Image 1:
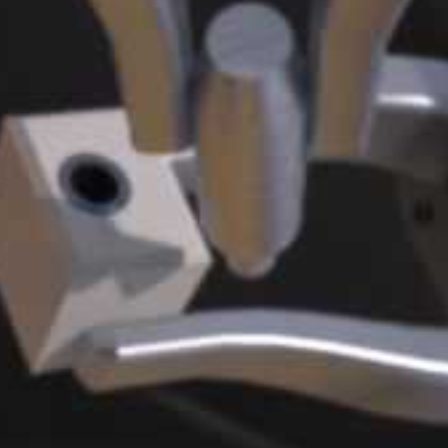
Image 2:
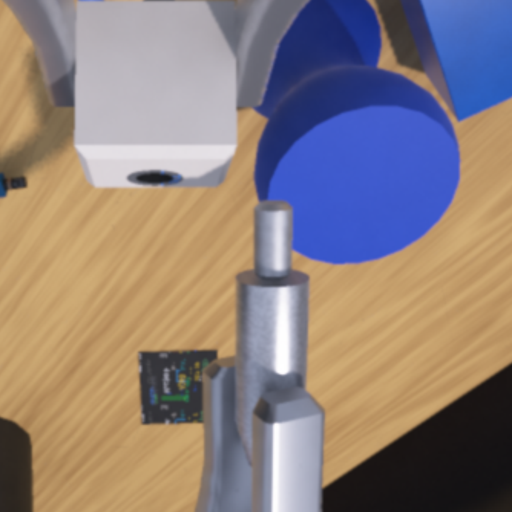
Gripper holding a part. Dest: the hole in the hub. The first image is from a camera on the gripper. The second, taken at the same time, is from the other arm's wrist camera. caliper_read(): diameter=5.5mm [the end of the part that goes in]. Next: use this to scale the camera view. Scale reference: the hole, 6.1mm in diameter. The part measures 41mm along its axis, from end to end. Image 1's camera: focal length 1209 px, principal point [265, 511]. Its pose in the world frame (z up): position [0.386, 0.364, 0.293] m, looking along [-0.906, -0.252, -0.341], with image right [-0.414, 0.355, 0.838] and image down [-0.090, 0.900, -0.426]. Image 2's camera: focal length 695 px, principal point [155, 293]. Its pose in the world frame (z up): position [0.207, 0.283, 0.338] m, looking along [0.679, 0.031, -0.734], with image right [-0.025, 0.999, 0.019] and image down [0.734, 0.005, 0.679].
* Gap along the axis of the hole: 7 mm
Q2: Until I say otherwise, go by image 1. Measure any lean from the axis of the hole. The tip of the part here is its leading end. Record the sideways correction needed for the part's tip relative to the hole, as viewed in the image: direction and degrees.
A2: Left, 15.3°
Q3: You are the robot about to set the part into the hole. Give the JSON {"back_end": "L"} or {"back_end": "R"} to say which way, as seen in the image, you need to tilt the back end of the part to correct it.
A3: {"back_end": "R"}
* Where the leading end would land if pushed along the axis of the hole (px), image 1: [230, 289]
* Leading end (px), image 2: [273, 202]
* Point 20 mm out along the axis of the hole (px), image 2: [154, 303]
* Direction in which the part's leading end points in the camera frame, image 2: [-0.03, -0.96, -0.29]
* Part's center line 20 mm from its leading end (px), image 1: [250, 171]
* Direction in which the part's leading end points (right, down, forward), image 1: [-0.01, 0.22, 0.97]
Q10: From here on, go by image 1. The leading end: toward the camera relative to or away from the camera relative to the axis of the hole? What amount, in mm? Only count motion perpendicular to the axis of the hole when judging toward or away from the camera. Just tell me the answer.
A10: Toward, 4 mm
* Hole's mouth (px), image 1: [94, 184]
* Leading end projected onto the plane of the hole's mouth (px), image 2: [272, 155]
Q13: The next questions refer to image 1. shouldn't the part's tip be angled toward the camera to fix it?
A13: yes
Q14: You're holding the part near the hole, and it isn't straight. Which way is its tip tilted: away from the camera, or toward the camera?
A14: away
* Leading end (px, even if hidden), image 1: [250, 258]
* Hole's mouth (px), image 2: [154, 178]
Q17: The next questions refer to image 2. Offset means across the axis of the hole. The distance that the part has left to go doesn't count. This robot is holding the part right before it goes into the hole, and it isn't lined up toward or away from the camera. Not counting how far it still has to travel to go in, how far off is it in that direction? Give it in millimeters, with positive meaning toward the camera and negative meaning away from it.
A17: +10 mm
